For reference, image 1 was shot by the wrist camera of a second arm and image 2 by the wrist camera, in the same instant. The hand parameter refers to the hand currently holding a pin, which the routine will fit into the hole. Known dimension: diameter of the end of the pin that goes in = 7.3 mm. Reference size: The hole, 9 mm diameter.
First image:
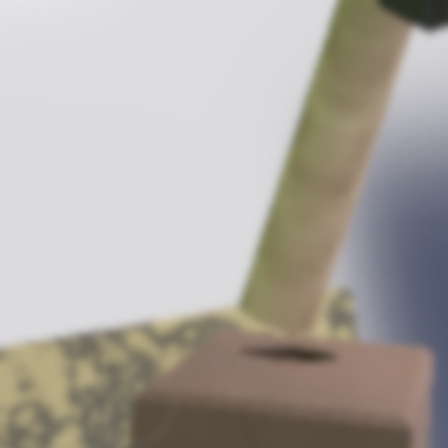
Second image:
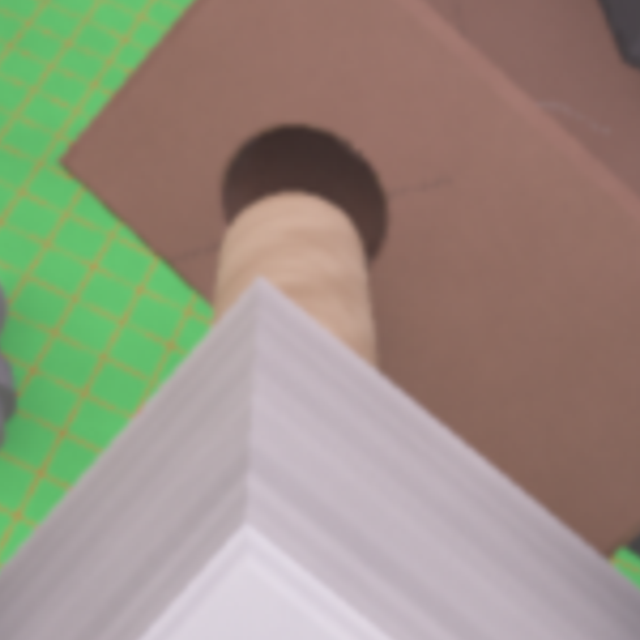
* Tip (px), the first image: (277, 315)
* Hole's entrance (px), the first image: (286, 352)
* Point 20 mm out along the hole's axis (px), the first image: (302, 130)
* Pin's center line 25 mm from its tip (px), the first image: (361, 55)
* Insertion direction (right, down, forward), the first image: [-0.08, 0.99, -0.15]
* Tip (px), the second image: (292, 264)
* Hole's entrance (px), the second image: (301, 209)
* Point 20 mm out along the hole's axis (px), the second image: (161, 375)
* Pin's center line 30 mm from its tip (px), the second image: (292, 533)
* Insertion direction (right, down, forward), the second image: [0.30, -0.22, 0.93]
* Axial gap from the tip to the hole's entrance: 3.4 mm
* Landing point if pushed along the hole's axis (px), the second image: (311, 240)
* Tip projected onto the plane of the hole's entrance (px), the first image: (274, 353)
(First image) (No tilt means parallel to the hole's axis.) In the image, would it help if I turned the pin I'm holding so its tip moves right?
Yes
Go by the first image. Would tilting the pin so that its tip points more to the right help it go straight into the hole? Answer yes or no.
yes
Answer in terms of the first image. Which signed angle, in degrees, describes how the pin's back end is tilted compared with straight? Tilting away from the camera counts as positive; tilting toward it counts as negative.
-12°
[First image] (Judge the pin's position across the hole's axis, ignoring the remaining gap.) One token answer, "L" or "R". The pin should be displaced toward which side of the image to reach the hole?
R
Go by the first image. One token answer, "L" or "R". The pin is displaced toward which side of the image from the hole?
L
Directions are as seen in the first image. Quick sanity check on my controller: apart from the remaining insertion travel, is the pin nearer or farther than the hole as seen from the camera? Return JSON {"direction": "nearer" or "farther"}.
{"direction": "nearer"}
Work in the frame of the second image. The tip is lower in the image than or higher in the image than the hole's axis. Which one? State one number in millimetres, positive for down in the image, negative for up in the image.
1.6
